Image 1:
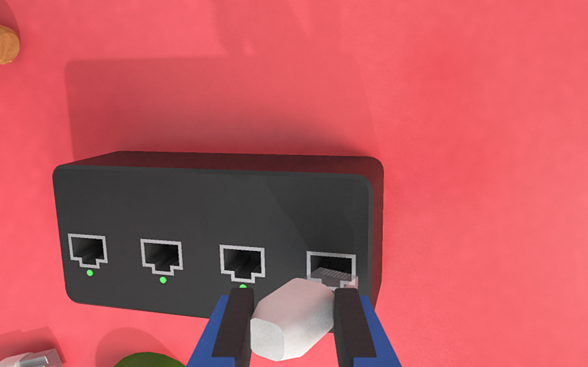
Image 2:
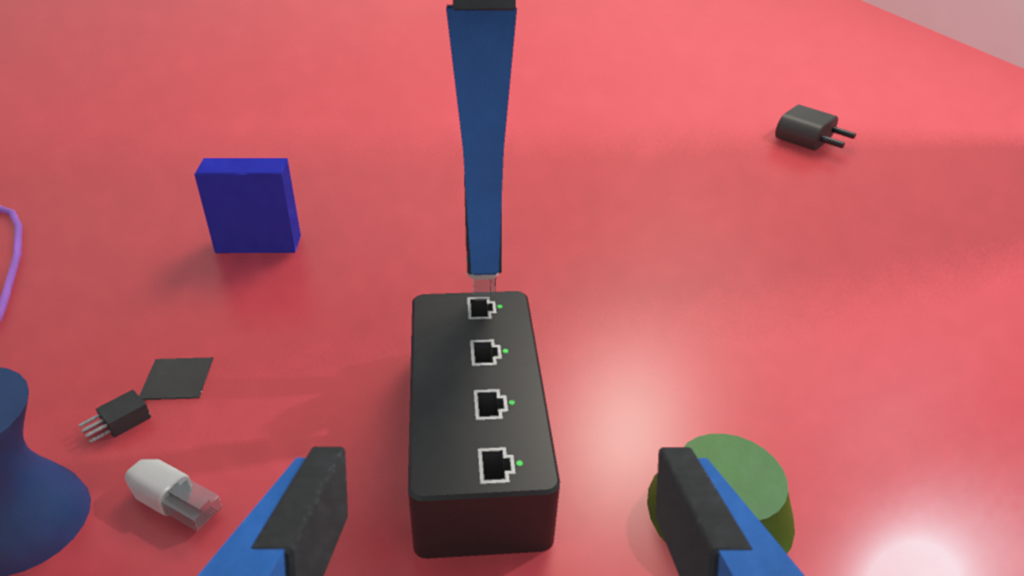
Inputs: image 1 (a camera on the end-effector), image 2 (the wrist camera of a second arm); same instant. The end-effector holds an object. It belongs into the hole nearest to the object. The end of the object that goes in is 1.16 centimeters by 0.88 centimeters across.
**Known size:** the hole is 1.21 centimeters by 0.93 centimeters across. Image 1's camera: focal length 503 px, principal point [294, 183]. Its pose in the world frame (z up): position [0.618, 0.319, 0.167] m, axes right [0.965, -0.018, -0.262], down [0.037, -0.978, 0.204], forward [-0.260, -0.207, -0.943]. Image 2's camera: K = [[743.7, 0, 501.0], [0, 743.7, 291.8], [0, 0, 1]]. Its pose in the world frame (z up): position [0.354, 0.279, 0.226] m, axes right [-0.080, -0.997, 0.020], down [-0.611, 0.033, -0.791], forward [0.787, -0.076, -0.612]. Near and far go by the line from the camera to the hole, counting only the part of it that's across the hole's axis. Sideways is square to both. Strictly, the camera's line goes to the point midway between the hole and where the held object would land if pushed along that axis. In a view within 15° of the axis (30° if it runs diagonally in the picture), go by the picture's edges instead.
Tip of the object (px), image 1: [338, 282]
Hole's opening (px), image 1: [330, 268]
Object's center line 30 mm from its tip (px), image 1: [278, 329]
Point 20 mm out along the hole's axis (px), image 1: [315, 297]
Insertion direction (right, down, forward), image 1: [0.26, -0.20, 0.94]
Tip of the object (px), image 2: [481, 289]
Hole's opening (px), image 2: [479, 307]
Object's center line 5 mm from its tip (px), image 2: [481, 281]
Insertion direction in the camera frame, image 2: [-0.02, 0.79, 0.61]
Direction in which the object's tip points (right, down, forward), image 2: [-0.05, 0.59, 0.81]
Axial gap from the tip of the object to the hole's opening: 7.0 mm
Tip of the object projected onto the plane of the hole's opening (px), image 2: [481, 302]
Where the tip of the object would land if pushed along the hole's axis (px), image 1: [343, 272]
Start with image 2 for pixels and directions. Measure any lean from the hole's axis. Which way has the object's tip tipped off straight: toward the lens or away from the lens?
Away from the lens, by 16°.
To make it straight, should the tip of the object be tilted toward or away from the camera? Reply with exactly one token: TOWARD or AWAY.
TOWARD
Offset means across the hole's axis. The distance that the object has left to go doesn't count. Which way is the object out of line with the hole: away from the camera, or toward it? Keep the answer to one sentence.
It is out of line away from the camera.
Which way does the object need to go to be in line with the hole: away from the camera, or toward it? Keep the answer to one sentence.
It needs to go toward the camera.
